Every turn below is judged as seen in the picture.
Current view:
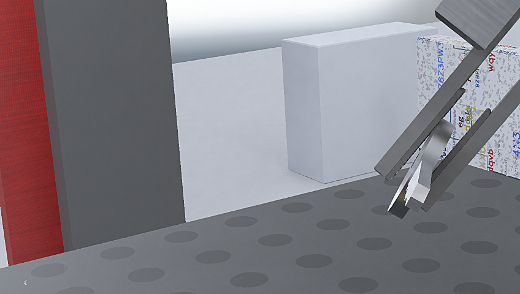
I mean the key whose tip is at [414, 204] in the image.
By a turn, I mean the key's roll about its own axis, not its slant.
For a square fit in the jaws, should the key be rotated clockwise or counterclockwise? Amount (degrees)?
clockwise, 10°
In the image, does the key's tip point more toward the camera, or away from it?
toward
